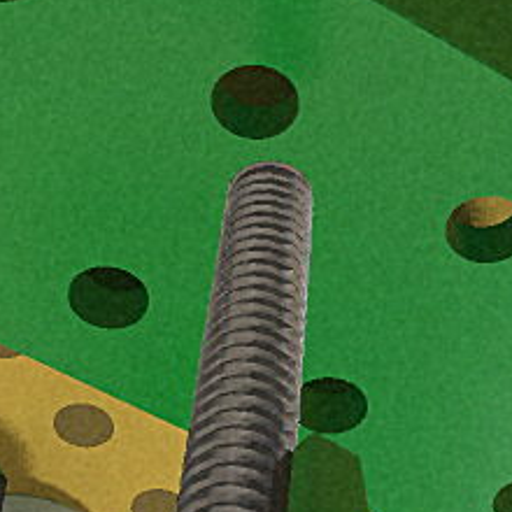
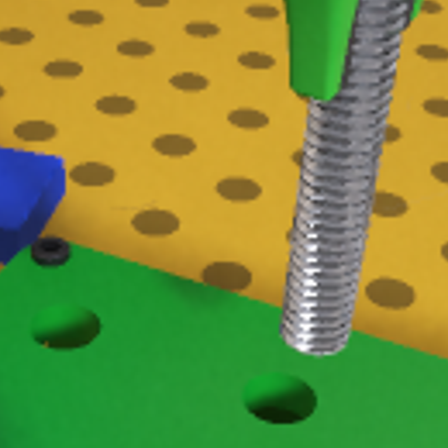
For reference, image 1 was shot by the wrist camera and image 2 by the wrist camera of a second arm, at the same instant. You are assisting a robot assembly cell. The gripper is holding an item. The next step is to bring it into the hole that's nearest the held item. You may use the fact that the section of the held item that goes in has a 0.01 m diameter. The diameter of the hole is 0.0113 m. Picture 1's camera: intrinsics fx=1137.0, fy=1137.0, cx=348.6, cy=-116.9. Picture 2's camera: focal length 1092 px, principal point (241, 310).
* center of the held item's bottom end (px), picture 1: (271, 192)
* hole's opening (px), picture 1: (254, 102)
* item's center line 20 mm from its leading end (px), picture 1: (256, 322)
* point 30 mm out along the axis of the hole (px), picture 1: (229, 272)
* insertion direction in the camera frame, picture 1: [0.01, -0.40, 0.92]
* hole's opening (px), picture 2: (279, 397)
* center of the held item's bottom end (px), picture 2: (314, 335)
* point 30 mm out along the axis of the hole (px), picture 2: (301, 232)
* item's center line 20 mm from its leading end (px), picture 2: (332, 215)
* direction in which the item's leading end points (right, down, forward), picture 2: [-0.08, 0.78, 0.62]
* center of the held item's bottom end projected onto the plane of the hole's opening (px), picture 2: (303, 408)
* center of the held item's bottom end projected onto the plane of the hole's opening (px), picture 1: (279, 119)
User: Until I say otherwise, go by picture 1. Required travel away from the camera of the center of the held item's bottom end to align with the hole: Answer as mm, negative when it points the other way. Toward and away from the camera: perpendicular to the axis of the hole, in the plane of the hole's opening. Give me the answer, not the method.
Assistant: -2.1
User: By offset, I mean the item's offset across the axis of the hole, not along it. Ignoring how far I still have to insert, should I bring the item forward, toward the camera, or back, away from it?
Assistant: I should bring it forward.
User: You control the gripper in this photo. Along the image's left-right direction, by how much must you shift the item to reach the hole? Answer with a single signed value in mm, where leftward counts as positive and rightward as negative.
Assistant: +3.3 mm
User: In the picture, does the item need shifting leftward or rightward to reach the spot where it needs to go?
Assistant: It needs shifting leftward.
